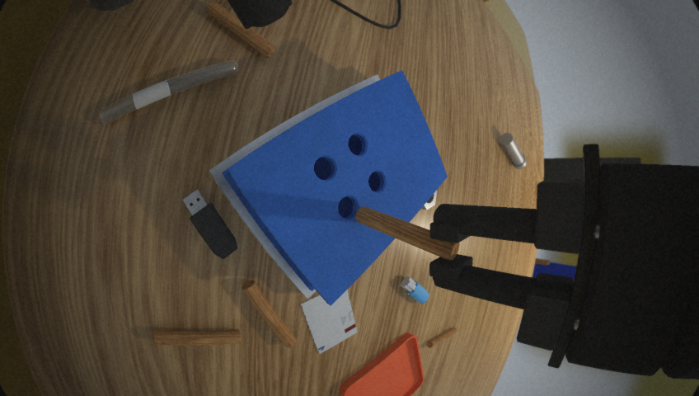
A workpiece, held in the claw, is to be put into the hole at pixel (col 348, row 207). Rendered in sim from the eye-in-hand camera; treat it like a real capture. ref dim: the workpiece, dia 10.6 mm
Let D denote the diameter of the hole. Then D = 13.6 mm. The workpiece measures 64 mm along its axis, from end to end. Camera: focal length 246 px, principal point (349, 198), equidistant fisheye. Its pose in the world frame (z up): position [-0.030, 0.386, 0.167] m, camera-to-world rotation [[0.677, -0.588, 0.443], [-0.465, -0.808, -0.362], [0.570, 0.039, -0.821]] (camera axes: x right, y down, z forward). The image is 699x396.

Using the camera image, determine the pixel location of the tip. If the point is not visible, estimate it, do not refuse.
(361, 214)
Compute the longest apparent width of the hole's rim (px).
22 px
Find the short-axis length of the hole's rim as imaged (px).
18 px
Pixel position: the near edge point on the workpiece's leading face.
(356, 213)
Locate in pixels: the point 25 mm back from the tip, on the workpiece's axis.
(392, 226)
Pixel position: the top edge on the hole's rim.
(350, 196)
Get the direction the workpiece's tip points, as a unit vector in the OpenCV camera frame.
[-0.67, -0.23, 0.71]
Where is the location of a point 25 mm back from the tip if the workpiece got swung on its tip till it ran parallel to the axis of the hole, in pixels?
(389, 218)
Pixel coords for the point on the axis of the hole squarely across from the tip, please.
(349, 207)
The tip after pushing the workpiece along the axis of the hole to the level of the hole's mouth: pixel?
(360, 214)
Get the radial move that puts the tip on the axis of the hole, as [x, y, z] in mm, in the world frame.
[-4.7, 8.7, 0.0]
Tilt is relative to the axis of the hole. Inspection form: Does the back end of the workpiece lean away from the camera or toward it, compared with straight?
The back end leans 10° away from the camera.
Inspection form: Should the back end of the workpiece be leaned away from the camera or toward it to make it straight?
The back end should be leaned 10° toward the camera.
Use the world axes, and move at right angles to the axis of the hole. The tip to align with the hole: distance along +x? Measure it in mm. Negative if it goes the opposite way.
-4.7
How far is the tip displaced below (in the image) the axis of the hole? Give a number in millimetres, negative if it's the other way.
+3.0
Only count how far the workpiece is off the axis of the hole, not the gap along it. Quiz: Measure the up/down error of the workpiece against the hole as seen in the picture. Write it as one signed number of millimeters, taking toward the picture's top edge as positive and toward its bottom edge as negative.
-3.0 mm
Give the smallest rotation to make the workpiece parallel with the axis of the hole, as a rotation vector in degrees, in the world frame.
[-14, 0, 0]
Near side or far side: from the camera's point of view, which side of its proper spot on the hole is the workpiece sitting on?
Far side
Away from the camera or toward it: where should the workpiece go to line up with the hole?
Toward it
